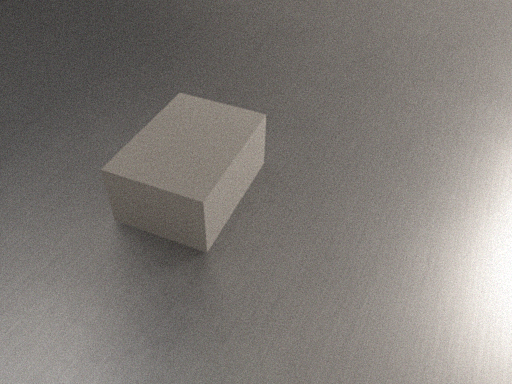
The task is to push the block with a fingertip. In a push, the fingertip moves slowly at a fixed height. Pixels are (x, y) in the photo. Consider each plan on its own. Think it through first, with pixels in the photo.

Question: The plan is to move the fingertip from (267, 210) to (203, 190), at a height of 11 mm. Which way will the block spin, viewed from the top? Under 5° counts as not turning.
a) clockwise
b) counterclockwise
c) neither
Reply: Center of mass: (192, 165)
Looking along the push, its line passes 9 mm left of the center of mass.
Pushing on the left turns it clockwise.
Answer: a

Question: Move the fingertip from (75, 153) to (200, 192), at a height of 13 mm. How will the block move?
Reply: Center of mass: (192, 165)
Looking along the push, its line passes 13 mm right of the center of mass.
Pushing on the right turns it counterclockwise.
Answer: It slides, and turns counterclockwise by about 45° (seen from above).

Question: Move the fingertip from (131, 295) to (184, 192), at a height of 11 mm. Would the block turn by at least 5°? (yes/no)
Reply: Center of mass: (192, 165)
The line of the push goes through the center of mass.
That leaves almost no lever to turn it.
Answer: no
